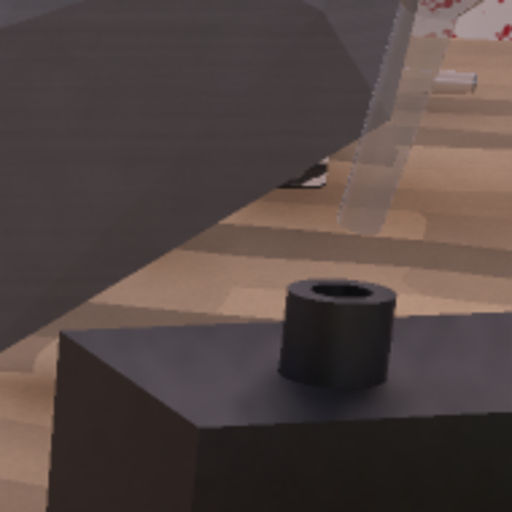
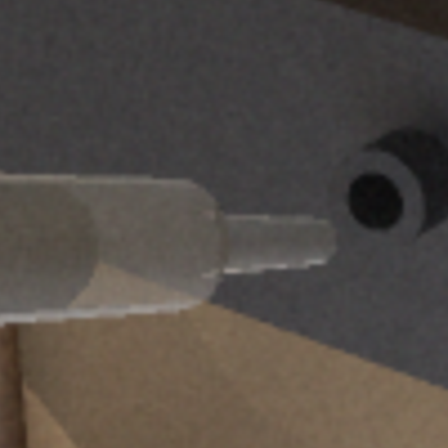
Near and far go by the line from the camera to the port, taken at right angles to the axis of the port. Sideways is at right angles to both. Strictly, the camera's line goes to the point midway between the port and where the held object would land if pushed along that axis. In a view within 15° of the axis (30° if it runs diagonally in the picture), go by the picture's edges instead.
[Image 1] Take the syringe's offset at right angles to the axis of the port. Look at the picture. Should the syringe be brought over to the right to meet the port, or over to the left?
left

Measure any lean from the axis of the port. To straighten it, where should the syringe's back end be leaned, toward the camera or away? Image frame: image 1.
It should be leaned away from the camera.

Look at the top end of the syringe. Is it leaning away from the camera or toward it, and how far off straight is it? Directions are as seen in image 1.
Toward the camera, 12 degrees

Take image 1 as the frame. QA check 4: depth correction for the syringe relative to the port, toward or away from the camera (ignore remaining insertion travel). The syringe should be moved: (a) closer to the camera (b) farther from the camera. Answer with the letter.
a

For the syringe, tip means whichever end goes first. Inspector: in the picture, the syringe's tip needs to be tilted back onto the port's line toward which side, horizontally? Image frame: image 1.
Right
